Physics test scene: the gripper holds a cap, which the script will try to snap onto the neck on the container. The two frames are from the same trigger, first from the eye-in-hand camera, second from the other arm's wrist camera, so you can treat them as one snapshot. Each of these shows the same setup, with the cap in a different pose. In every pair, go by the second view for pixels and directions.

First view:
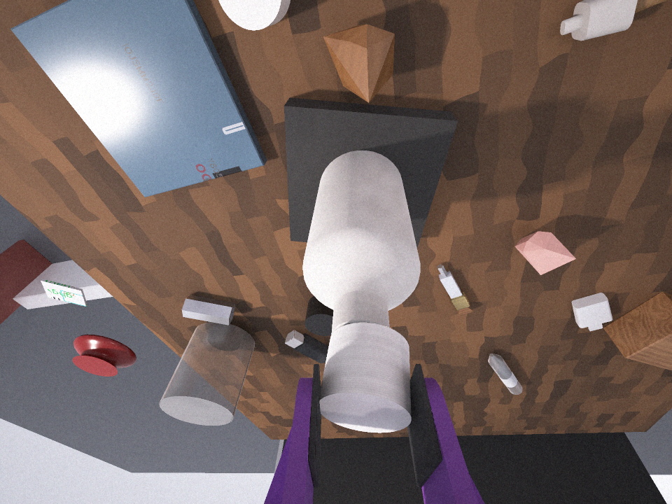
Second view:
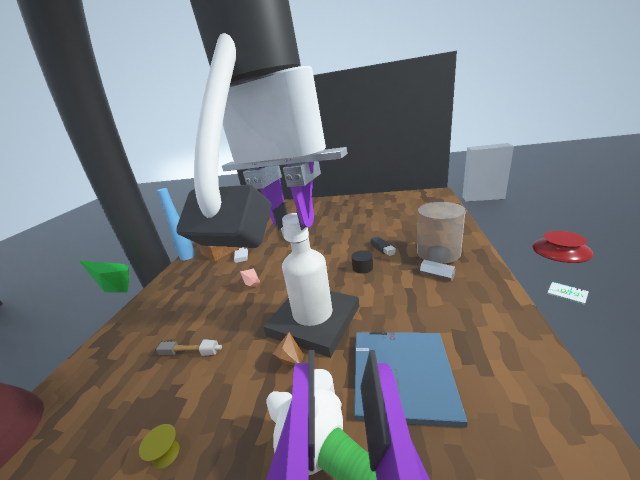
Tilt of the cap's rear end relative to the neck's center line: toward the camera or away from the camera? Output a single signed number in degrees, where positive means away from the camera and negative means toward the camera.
-3

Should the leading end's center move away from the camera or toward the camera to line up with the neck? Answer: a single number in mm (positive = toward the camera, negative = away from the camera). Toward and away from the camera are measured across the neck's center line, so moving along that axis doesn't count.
1

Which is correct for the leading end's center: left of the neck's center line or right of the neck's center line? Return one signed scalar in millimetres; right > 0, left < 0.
-2
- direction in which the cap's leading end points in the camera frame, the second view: [0.06, 0.87, 0.49]
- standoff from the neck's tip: 3 mm

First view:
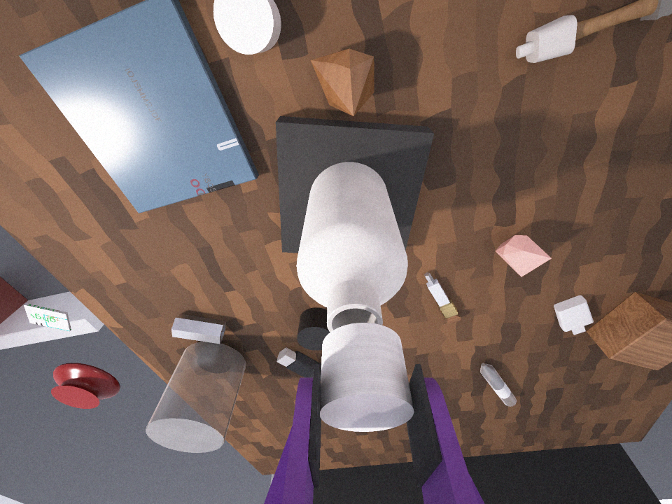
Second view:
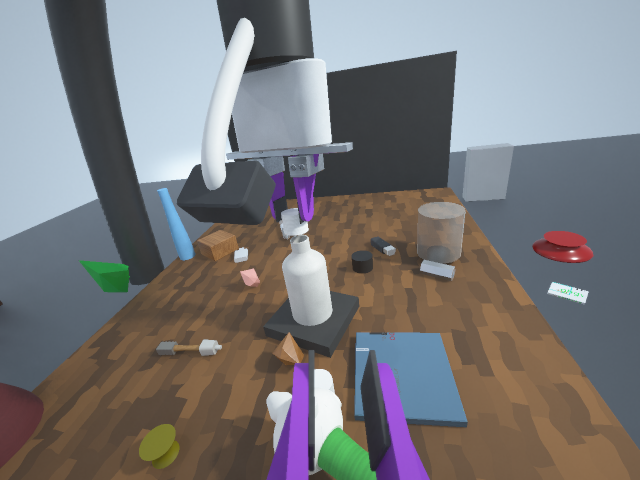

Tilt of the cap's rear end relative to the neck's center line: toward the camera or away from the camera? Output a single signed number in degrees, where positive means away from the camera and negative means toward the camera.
5

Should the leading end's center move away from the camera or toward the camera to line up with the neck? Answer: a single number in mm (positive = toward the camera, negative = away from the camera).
1

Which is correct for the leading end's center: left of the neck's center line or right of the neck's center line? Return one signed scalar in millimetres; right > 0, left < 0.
-2
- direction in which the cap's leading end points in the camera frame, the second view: [0.11, 0.92, 0.37]
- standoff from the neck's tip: 9 mm

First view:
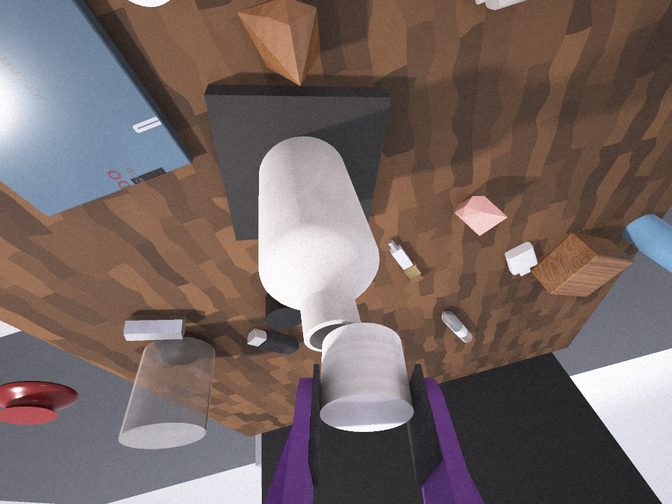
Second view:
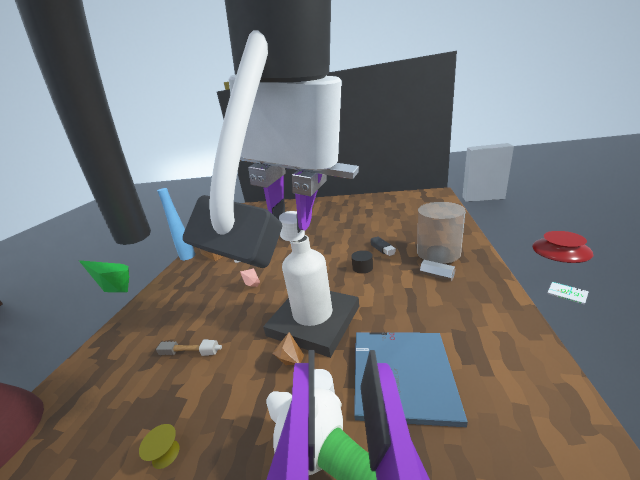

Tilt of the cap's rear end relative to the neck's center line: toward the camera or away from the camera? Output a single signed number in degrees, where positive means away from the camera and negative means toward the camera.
-9

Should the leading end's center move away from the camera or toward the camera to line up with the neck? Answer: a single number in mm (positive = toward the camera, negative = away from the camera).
5

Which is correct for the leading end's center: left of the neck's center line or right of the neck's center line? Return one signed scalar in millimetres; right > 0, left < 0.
-6
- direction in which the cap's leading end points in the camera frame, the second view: [0.01, 0.82, 0.58]
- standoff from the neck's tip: 3 mm

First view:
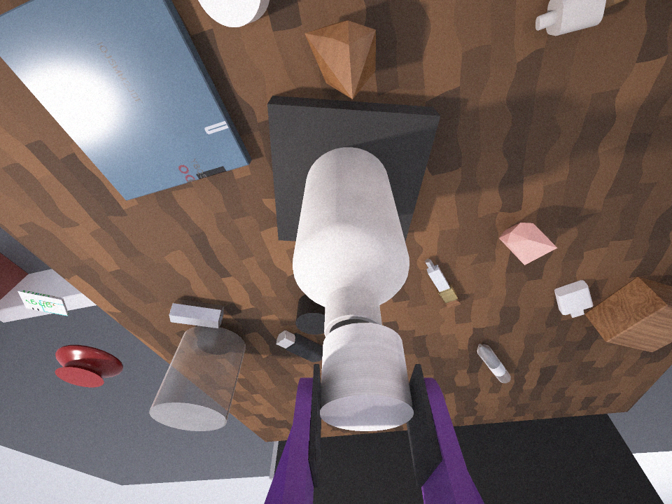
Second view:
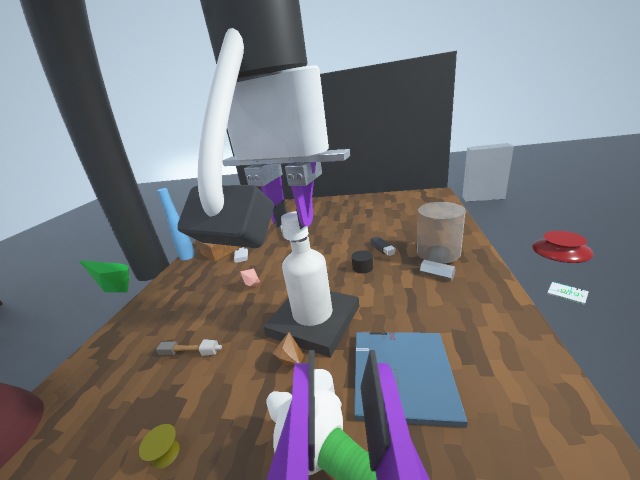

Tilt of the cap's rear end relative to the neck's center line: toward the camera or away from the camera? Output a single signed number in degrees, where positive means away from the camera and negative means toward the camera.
0

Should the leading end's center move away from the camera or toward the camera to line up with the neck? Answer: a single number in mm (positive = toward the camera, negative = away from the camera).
1

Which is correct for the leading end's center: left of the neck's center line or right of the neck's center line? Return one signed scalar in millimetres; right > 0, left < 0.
-2
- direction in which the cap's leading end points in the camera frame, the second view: [0.13, 0.88, 0.45]
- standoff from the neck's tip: 4 mm

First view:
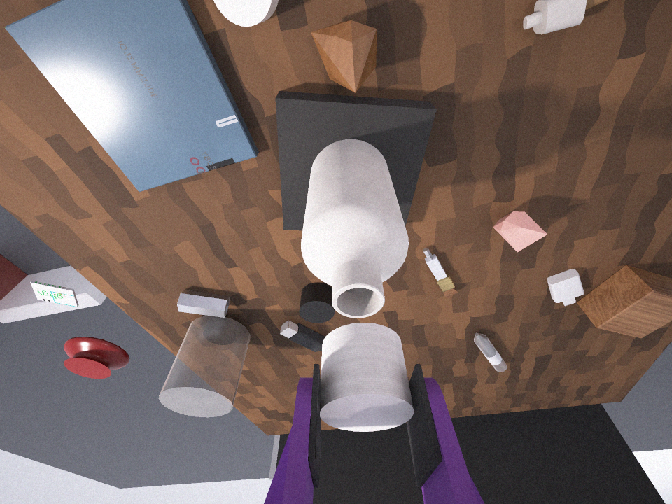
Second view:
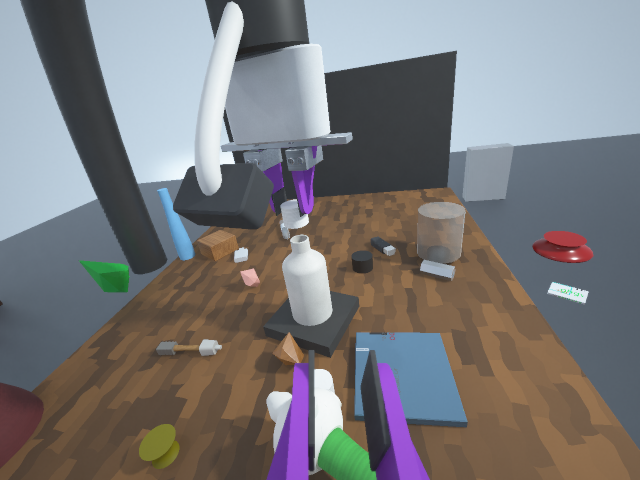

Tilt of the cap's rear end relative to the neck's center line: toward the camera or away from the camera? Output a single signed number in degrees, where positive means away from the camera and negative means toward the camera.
0

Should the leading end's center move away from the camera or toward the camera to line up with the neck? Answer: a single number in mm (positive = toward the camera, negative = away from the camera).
0

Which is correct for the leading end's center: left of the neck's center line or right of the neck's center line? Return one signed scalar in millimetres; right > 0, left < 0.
0
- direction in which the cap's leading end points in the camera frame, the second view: [0.14, 0.88, 0.45]
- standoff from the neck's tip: 17 mm
